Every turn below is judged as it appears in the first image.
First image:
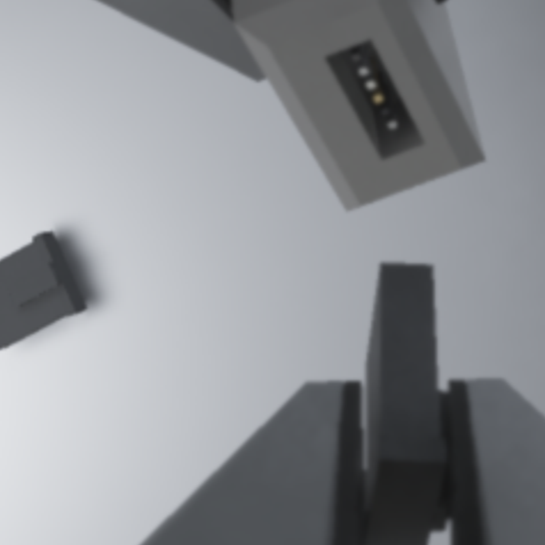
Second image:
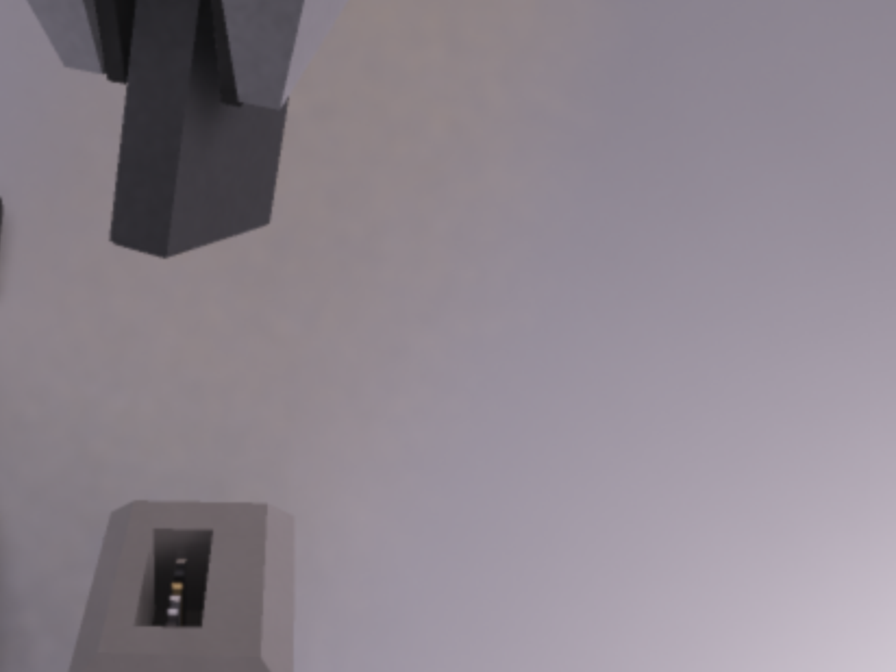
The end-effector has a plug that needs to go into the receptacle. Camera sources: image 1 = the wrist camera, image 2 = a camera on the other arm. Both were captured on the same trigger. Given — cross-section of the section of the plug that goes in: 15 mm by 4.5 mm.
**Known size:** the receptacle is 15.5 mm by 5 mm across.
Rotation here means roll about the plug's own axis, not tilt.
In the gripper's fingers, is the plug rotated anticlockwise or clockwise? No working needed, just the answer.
Clockwise

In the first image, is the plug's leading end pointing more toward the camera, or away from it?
Away
